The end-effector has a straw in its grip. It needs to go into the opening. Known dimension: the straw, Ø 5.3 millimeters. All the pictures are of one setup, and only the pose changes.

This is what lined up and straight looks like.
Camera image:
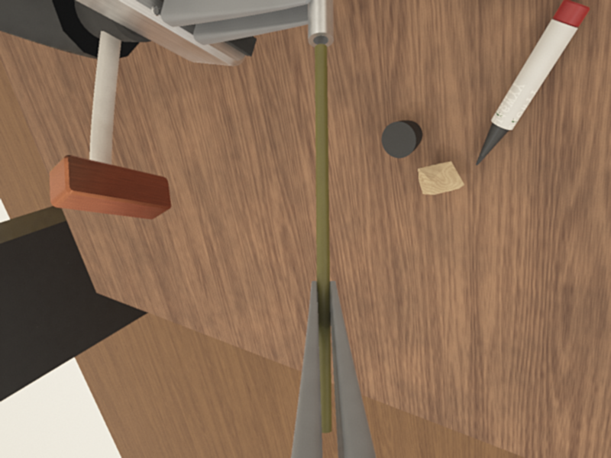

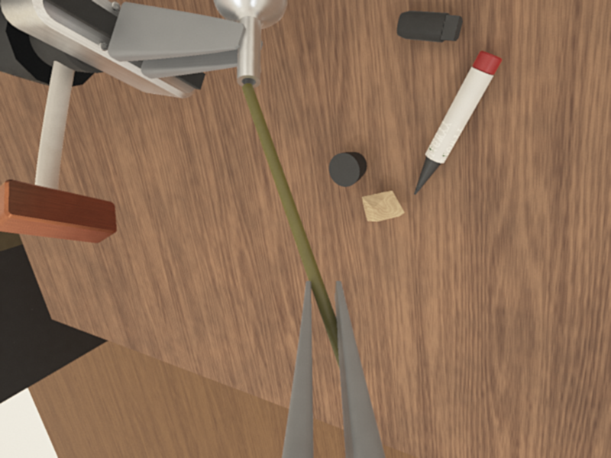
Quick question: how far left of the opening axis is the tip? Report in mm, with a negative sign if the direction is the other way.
1

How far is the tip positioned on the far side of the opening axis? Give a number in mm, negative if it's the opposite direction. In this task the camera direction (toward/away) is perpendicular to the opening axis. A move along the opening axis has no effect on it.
3

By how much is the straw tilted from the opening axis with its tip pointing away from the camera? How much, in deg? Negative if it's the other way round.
11
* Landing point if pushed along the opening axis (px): x=247, y=85

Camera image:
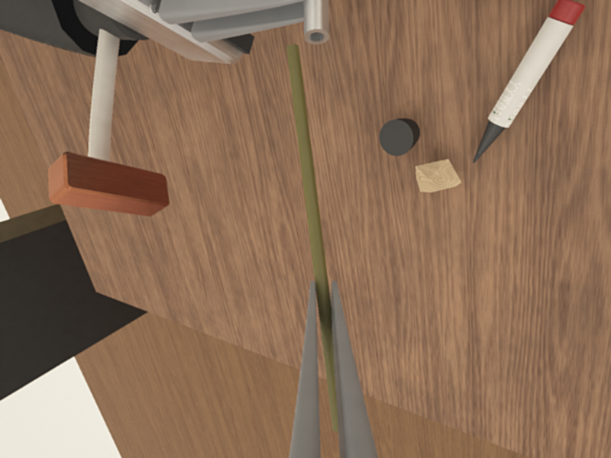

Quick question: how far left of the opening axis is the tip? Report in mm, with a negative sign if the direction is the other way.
10

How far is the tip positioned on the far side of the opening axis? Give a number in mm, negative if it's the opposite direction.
-2

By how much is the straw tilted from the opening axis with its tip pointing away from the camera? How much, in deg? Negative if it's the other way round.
-1
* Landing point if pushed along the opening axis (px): x=292, y=33

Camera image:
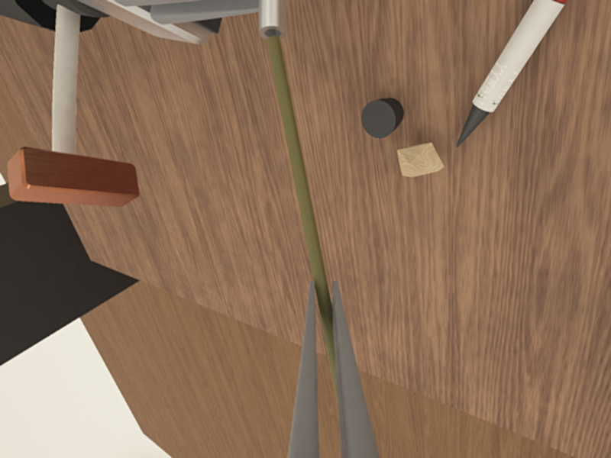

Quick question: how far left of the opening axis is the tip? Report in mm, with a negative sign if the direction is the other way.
0

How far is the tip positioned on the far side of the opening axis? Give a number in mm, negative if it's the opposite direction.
1

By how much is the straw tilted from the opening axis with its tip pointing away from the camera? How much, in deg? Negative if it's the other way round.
1
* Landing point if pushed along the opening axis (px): x=273, y=35

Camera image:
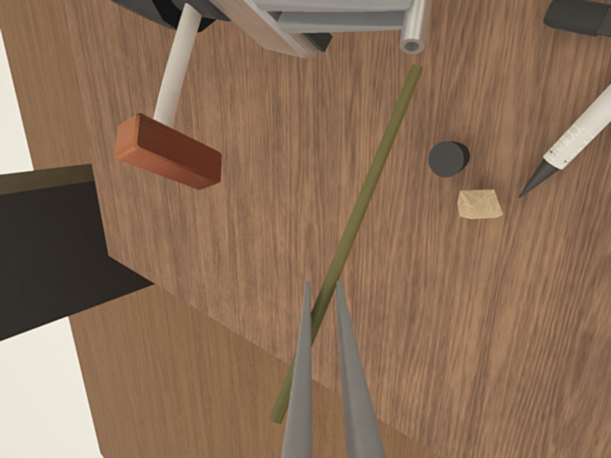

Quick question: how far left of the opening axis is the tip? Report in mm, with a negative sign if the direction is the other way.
-4

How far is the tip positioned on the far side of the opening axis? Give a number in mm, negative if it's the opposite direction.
-3

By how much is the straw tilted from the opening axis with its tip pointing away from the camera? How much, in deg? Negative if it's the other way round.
3
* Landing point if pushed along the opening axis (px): x=420, y=43

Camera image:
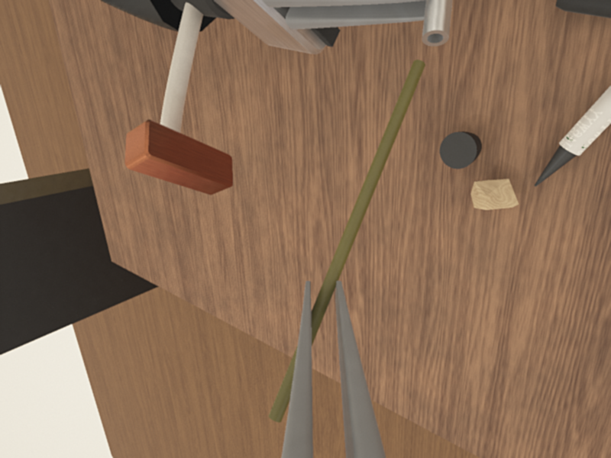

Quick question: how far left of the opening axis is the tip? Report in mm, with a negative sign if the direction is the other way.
5
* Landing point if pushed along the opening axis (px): x=422, y=36
